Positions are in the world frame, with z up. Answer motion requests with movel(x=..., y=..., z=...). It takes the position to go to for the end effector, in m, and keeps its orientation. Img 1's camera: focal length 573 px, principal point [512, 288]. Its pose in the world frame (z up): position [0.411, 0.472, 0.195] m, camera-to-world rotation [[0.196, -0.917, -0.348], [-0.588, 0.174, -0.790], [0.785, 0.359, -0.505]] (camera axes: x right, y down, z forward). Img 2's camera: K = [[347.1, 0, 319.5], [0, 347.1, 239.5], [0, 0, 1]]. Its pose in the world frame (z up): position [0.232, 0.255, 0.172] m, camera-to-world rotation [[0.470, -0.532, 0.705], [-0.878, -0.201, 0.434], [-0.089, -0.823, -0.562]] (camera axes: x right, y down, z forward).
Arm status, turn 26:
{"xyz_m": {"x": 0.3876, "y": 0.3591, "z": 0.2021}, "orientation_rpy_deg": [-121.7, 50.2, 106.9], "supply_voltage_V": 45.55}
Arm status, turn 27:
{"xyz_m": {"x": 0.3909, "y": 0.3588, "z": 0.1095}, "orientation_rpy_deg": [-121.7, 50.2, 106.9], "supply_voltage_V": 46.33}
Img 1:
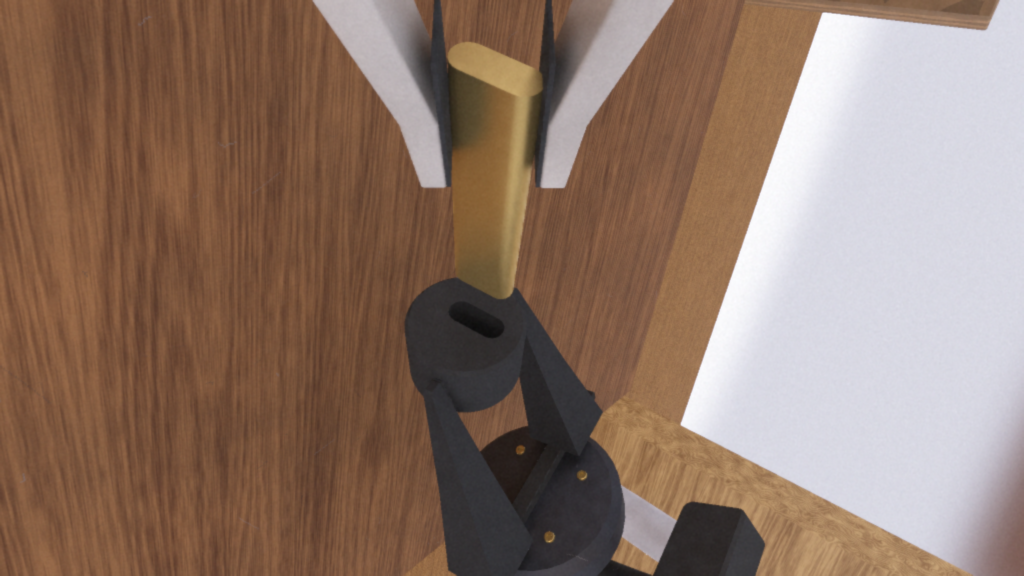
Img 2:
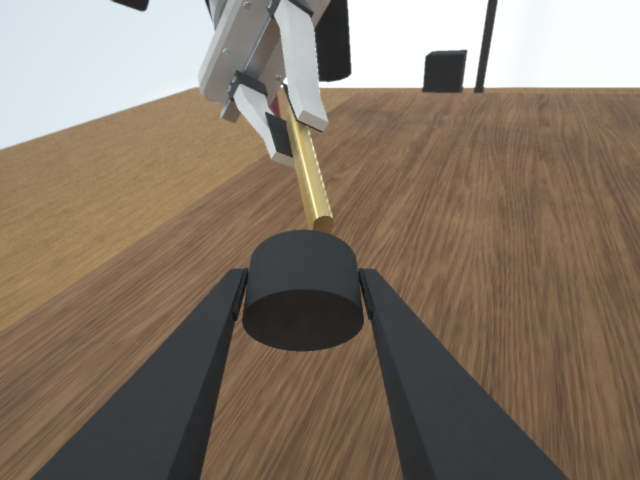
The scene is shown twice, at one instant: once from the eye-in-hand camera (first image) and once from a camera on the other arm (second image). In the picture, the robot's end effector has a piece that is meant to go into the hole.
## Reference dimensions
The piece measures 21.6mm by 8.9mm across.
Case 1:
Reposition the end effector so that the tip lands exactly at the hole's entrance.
movel(x=0.3735, y=0.3553, z=0.1069)

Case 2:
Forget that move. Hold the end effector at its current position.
movel(x=0.3909, y=0.3588, z=0.1095)

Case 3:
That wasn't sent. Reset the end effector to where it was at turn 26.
movel(x=0.3876, y=0.3591, z=0.2021)
